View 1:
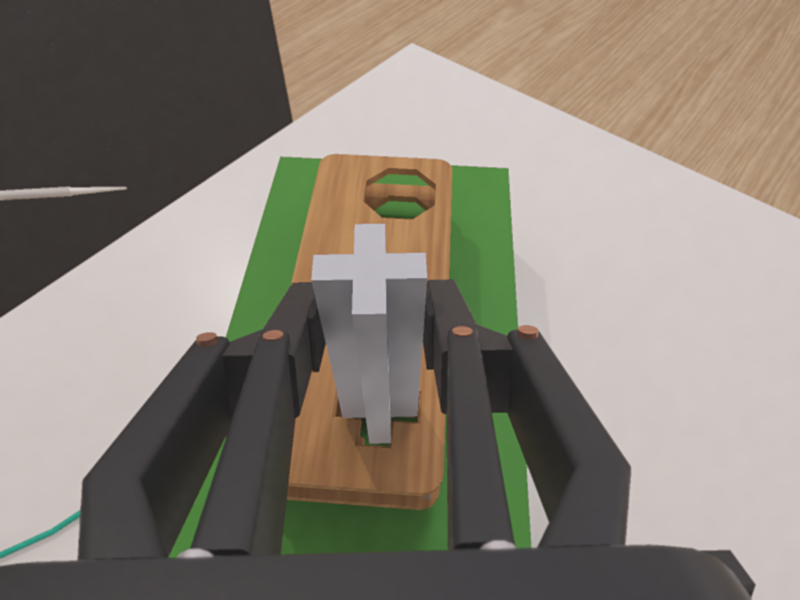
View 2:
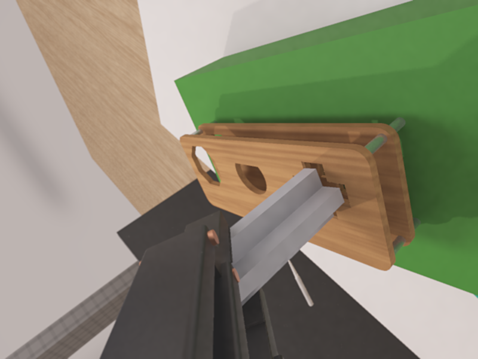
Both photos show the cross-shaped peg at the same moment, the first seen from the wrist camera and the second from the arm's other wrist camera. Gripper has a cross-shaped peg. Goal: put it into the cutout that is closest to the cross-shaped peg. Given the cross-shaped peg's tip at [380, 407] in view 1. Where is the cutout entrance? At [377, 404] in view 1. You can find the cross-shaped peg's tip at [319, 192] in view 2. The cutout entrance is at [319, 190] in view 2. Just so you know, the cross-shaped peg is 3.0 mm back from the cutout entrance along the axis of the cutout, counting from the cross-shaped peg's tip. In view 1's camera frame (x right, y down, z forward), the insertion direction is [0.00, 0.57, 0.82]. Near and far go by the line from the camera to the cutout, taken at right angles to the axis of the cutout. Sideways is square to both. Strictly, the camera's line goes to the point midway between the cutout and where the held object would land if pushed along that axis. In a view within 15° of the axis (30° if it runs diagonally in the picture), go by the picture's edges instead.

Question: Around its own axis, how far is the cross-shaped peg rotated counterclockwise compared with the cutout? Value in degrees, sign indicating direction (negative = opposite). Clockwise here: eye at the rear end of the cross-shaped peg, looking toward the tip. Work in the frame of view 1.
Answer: 6

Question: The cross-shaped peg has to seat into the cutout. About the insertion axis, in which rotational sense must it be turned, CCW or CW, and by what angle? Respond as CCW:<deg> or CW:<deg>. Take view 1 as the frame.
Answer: CW:6

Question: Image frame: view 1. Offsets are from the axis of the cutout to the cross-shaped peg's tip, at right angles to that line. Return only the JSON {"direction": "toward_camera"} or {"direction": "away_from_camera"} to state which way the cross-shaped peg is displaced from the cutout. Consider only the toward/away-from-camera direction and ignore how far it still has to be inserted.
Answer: {"direction": "toward_camera"}

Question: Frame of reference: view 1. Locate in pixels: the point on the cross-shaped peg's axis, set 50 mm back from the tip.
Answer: [375, 344]

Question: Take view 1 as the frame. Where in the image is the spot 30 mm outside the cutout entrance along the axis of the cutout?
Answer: [374, 370]

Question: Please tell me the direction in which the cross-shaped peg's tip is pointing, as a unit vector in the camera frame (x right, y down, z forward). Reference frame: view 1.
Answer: [0.00, 0.57, 0.82]

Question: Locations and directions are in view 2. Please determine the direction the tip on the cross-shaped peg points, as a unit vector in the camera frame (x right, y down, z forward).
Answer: [0.72, -0.53, 0.45]

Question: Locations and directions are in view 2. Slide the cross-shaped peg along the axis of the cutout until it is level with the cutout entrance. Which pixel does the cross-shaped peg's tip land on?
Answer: [322, 189]

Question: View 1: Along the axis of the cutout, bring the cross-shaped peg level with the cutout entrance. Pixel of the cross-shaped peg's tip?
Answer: [380, 410]
